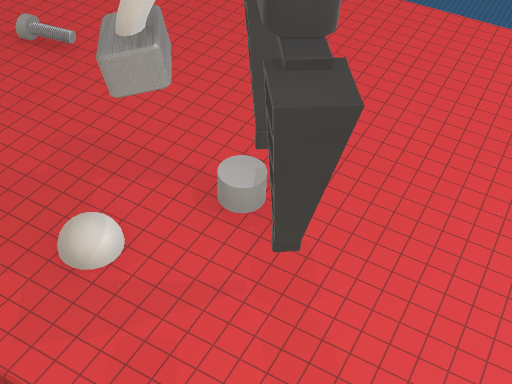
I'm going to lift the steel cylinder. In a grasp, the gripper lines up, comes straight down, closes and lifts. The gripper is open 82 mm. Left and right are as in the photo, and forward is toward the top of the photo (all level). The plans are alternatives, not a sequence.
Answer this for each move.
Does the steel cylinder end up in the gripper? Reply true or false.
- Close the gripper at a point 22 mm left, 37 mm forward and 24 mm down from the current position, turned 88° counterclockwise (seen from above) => true
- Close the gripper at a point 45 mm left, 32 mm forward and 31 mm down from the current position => false
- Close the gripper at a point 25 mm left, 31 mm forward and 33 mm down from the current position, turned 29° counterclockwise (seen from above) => true
